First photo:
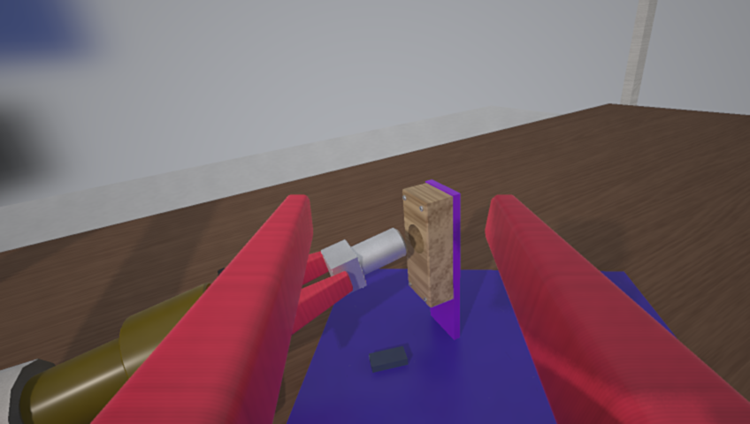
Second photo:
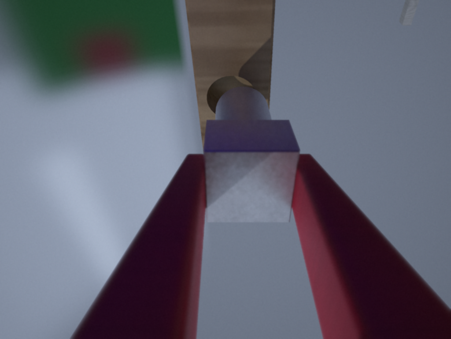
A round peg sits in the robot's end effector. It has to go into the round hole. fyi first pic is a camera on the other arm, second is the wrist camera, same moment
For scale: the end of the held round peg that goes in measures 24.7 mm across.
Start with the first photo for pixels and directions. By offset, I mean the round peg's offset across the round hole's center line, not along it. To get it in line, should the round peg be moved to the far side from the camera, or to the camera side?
To the camera side, 5 mm.
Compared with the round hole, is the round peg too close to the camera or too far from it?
Too far
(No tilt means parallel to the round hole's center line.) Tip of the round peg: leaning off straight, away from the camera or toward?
Toward
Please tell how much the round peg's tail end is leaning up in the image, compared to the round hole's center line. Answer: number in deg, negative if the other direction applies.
-7
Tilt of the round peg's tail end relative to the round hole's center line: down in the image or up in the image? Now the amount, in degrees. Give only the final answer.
7° down
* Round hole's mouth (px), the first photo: [415, 238]
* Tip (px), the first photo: [400, 240]
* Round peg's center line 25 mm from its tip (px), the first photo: [373, 253]
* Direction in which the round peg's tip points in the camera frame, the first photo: [0.89, -0.39, 0.23]
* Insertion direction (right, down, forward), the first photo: [0.90, -0.25, 0.35]
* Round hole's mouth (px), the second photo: [231, 98]
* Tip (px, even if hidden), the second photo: [241, 110]
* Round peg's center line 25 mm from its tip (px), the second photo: [244, 135]
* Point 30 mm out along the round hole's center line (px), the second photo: [230, 136]
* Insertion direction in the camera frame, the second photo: [0.03, -0.69, 0.72]
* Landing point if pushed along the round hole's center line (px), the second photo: [241, 97]
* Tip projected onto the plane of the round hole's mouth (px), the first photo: [412, 236]
